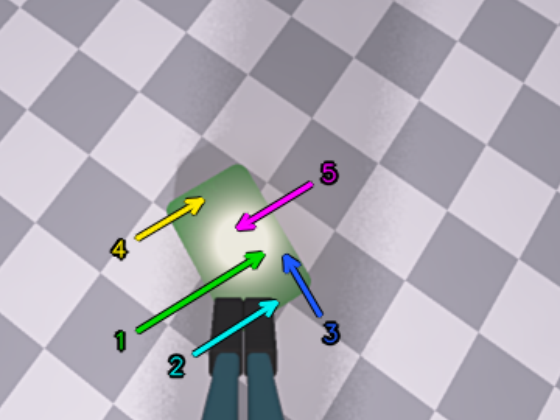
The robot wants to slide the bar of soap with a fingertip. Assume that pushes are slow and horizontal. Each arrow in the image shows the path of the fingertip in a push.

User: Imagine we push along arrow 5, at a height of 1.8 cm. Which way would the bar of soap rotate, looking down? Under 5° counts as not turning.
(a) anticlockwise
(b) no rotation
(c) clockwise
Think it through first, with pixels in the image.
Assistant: The push goes from (310, 184) to (239, 227).
In the image, it goes mostly left.
The center of mass is at (238, 245).
The push's line passes above the center of mass.
Pushing left, above the center of mass, turns it counterclockwise.
Answer: a
